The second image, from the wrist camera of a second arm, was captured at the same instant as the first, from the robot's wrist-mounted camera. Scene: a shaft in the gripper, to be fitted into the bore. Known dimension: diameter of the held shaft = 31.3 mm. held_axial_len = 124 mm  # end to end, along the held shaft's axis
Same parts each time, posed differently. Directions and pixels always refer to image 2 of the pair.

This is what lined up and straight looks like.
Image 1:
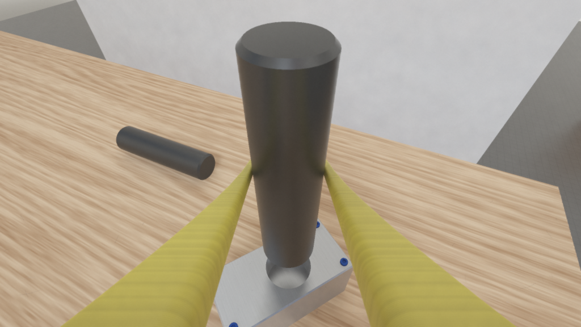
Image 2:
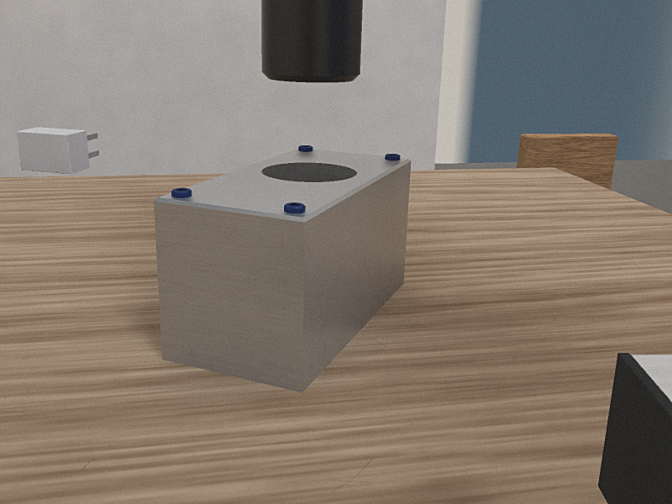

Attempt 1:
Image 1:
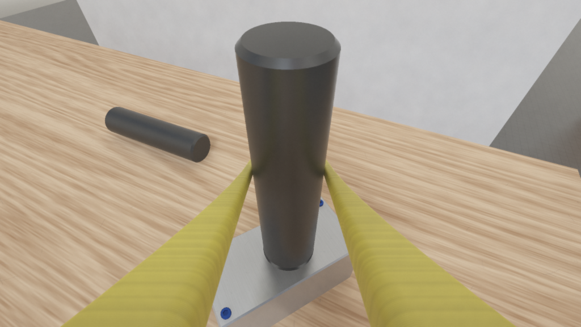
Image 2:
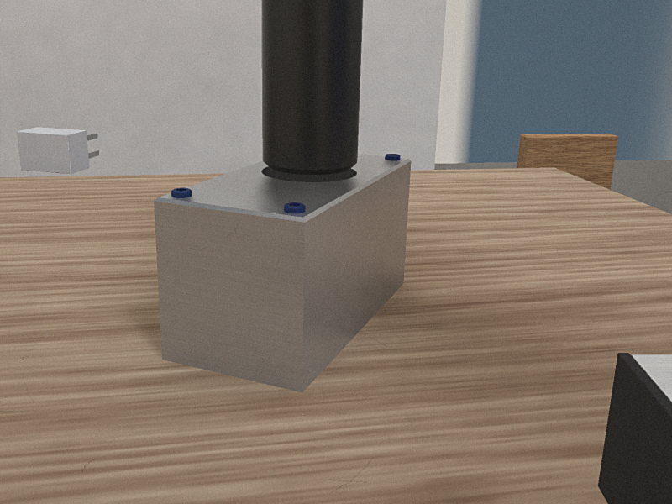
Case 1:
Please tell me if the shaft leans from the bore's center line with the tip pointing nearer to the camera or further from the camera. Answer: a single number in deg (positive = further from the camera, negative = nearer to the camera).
+0.1
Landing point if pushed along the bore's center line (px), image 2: (309, 171)
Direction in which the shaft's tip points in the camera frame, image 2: [-0.02, 0.95, 0.31]

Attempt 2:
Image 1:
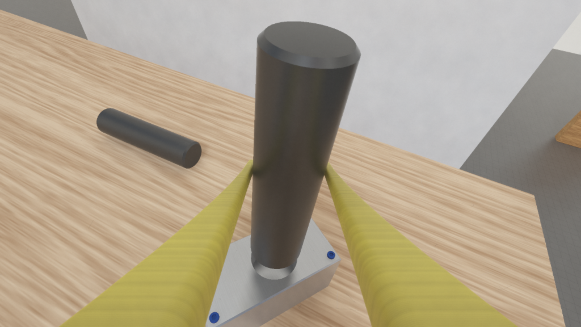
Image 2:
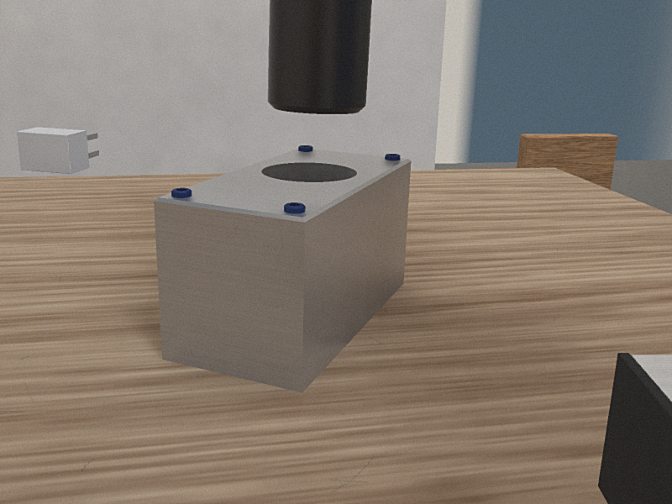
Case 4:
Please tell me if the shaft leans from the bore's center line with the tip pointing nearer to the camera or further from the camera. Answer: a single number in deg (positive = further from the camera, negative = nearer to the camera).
-1.3
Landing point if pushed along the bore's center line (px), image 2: (315, 173)
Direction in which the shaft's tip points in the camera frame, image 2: [-0.05, 0.96, 0.29]

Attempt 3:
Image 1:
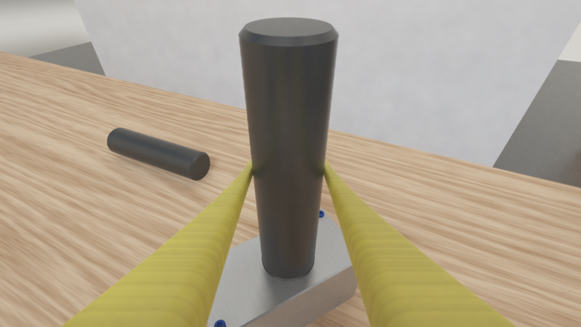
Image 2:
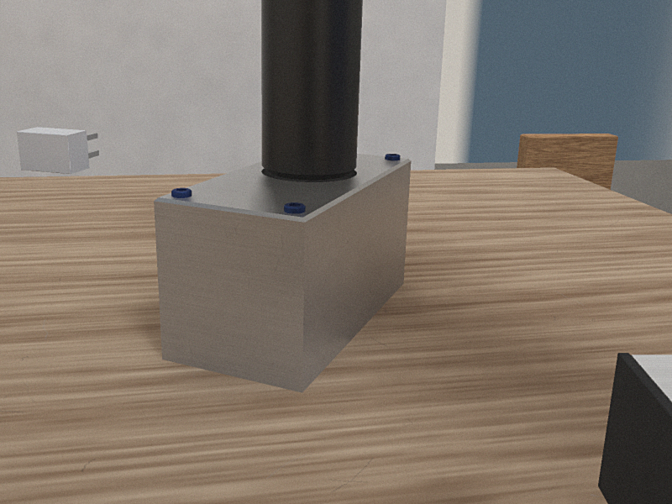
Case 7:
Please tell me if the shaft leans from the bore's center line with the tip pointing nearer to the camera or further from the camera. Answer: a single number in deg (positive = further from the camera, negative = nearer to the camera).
-0.1
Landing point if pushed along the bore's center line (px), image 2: (309, 171)
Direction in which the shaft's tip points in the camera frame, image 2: [-0.03, 0.95, 0.31]

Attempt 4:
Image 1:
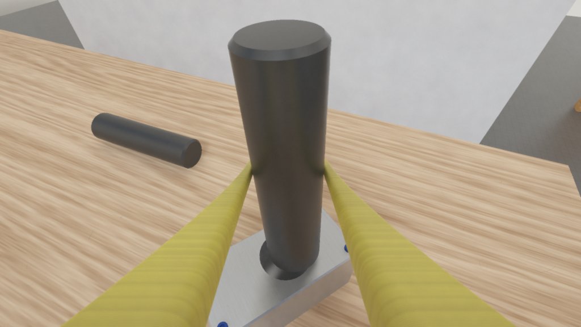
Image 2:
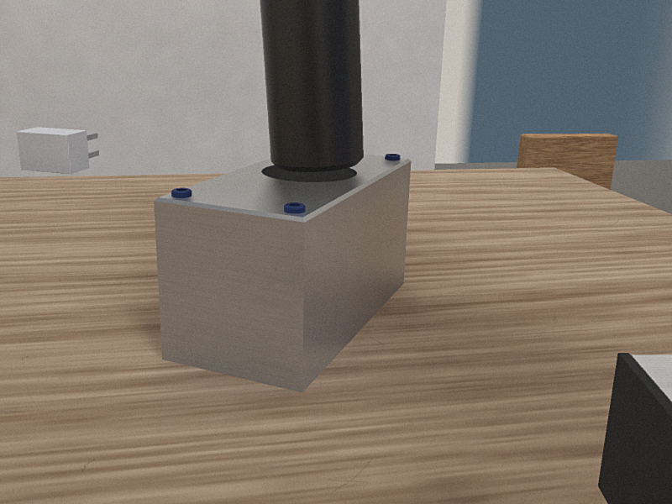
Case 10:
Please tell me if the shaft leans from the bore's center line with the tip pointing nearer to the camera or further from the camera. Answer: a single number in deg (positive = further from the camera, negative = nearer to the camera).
-0.7
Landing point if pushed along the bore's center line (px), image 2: (317, 168)
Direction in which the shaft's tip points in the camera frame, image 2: [0.04, 0.95, 0.30]
